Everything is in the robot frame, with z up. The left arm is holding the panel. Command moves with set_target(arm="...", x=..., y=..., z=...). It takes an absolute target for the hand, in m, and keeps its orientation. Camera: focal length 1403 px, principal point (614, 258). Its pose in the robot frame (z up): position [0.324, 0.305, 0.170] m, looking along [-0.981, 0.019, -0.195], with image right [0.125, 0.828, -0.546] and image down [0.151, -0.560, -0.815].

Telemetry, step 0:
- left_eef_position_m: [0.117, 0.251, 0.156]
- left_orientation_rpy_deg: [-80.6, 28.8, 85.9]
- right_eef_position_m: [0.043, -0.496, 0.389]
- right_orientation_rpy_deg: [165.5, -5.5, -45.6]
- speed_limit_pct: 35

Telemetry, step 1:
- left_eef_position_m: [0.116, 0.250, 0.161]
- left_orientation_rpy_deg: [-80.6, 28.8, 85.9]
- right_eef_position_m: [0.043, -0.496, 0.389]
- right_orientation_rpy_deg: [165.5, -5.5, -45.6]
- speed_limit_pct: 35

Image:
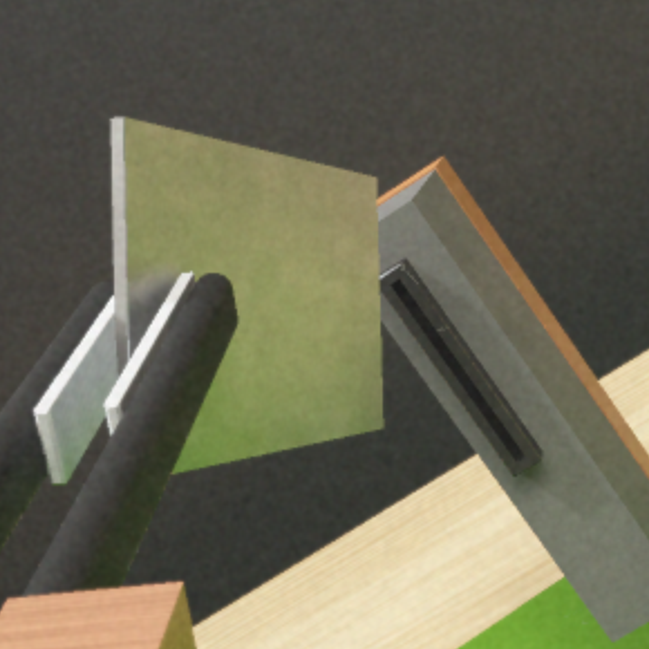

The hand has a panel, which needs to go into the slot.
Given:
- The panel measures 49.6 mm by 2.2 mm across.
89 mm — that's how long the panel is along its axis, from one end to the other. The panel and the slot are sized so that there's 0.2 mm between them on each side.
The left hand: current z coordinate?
0.161 m

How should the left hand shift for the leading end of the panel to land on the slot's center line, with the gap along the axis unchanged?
set_target(arm="left", x=0.115, y=0.247, z=0.133)

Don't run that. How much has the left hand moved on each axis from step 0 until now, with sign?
[-0.001, -0.001, 0.005]
